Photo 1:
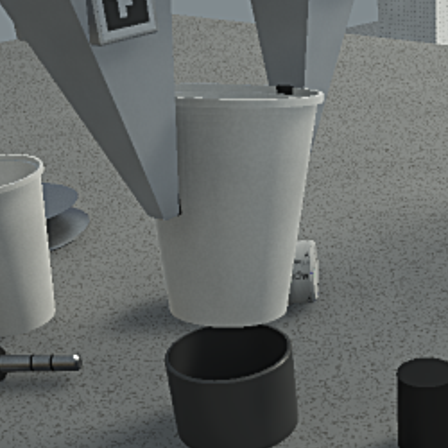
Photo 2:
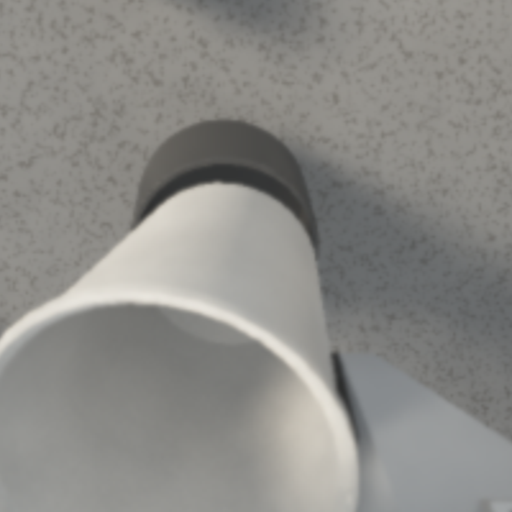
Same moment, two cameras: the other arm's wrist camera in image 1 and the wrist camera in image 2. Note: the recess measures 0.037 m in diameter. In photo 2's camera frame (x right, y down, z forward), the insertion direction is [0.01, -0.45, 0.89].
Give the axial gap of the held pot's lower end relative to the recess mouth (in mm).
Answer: 15 mm
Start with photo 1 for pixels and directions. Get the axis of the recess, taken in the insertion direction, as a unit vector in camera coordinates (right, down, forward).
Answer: [0.07, 0.84, 0.54]
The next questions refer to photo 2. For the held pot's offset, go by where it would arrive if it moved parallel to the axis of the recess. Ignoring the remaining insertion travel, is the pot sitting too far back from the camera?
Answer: No.
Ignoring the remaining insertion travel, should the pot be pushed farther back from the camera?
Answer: Yes.
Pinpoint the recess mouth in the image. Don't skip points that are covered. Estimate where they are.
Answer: (224, 248)
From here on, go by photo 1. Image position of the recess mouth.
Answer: (228, 349)
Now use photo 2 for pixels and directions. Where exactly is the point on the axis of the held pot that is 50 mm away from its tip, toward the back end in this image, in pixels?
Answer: (171, 422)
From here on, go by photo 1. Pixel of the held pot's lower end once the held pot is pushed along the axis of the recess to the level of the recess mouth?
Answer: (234, 351)
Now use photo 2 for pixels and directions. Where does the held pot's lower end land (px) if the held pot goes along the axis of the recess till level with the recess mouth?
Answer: (224, 236)
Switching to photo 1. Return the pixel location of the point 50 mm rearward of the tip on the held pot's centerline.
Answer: (225, 132)
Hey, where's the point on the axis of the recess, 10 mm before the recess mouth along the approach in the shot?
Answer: (224, 320)
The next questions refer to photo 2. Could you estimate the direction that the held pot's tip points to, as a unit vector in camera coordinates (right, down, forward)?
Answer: [0.17, -0.45, 0.88]
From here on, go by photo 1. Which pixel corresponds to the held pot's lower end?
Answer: (228, 308)
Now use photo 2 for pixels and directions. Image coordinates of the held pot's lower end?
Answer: (225, 268)
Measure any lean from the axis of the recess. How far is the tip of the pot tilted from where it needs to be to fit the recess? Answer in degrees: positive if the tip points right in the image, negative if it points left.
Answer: +10°
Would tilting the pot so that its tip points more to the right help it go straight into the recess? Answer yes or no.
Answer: no
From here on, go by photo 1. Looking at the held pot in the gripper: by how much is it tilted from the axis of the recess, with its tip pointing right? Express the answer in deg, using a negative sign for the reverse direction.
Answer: -7
